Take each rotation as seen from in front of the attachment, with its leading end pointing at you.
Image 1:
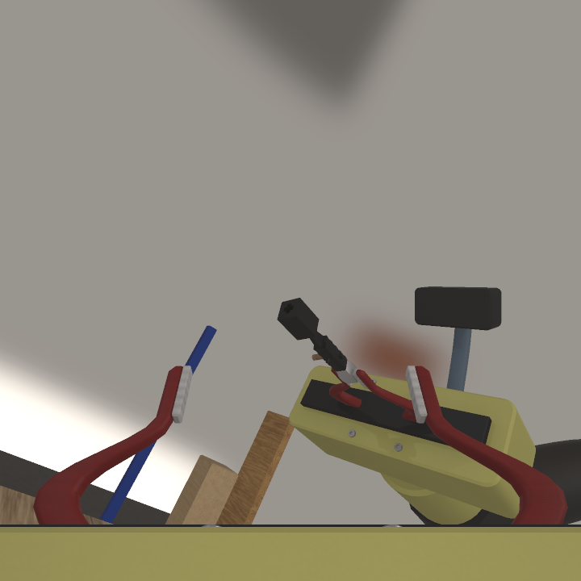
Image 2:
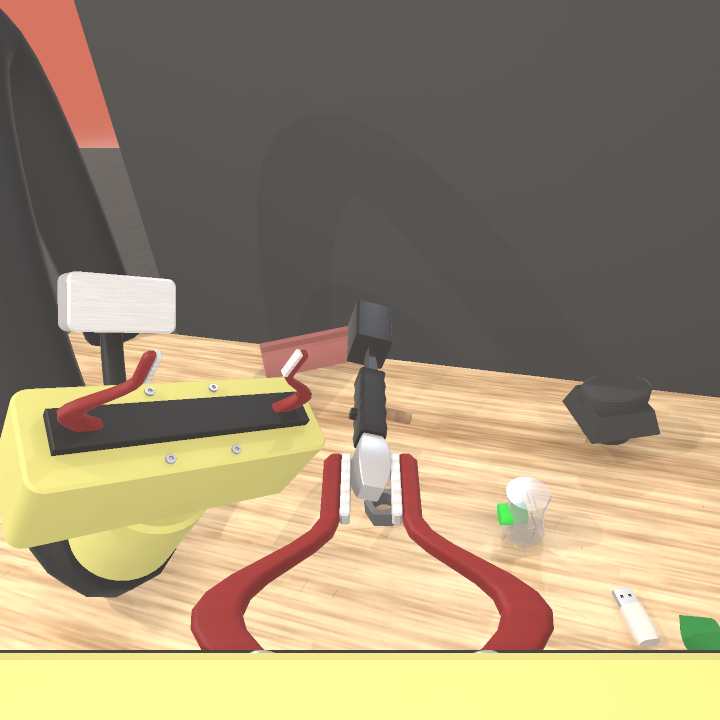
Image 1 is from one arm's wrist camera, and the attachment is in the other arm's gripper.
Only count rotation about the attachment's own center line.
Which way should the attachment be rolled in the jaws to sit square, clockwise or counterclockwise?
clockwise
